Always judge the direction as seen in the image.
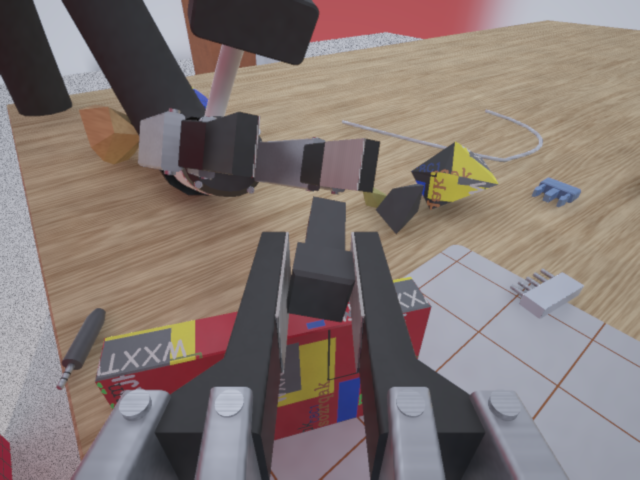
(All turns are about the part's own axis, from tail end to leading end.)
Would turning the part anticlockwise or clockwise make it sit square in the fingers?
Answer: Anticlockwise
